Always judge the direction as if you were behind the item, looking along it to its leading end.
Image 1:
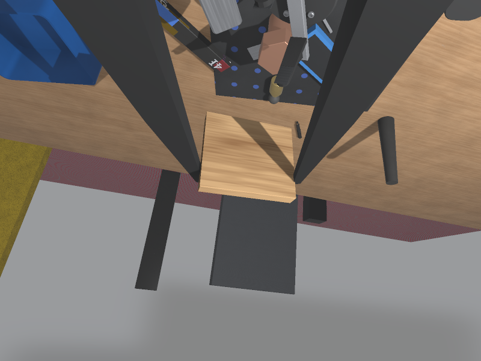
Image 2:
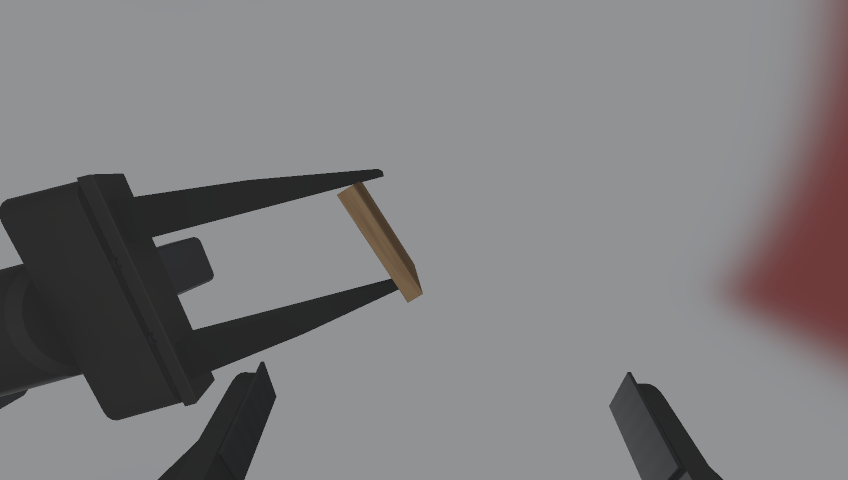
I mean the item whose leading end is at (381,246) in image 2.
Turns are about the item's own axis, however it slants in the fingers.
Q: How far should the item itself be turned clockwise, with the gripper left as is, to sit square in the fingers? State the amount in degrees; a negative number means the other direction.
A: -17
